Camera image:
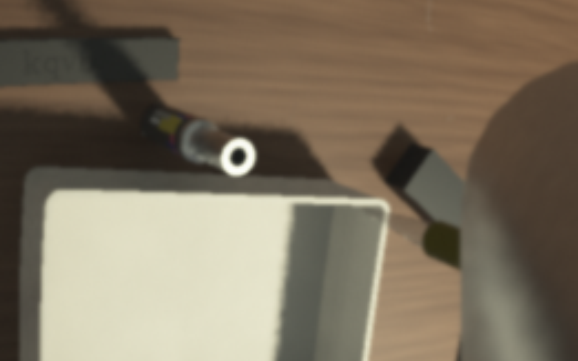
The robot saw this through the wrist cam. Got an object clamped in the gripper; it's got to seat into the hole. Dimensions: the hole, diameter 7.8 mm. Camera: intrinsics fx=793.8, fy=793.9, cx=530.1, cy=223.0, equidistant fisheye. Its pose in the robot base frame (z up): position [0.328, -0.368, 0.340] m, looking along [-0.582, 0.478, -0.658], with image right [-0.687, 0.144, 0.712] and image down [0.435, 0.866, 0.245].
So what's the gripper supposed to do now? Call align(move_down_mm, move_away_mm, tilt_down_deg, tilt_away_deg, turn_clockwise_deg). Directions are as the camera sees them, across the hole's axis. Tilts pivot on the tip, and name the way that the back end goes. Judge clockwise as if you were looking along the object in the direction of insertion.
align(0.3, 0.1, 0, 0, 0)
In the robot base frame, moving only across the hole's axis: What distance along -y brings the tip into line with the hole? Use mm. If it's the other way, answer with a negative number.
0
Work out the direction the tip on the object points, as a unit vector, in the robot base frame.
[0.00, -0.01, -1.00]
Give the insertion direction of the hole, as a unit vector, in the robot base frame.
[0.00, 0.00, -1.00]
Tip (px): (362, 208)
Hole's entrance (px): (238, 157)
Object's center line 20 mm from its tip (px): (407, 227)
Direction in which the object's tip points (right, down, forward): [-0.72, -0.25, 0.65]
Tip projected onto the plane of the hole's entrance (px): (238, 156)
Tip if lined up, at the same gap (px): (362, 209)
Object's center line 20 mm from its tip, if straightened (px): (407, 227)
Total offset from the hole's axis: 0 mm
